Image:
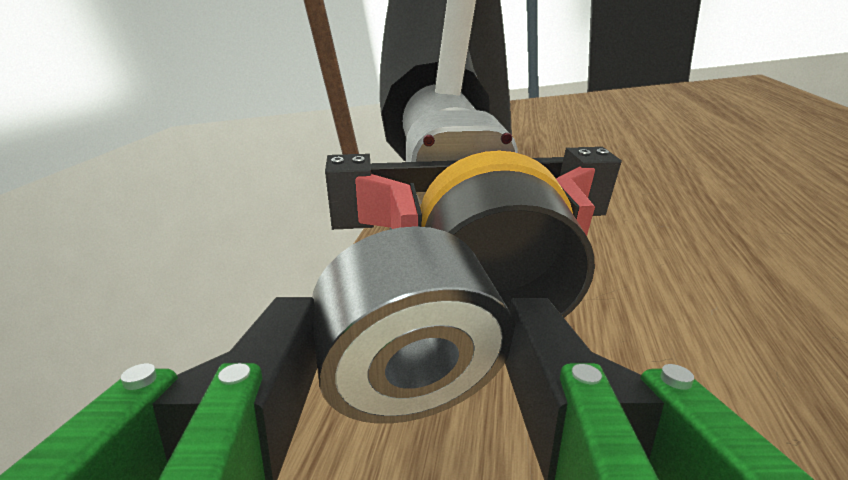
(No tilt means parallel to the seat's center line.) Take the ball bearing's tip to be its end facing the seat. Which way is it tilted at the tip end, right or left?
left
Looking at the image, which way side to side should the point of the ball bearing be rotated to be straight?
Right
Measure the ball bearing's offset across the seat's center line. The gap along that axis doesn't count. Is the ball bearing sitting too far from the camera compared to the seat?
No
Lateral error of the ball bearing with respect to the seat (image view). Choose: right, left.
Left
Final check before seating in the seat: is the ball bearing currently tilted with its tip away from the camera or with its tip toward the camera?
It is tilted with its tip 7° toward the camera.
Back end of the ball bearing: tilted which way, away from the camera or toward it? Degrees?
Away from the camera, 7°
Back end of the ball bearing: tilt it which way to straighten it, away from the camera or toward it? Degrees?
Toward the camera, 7°
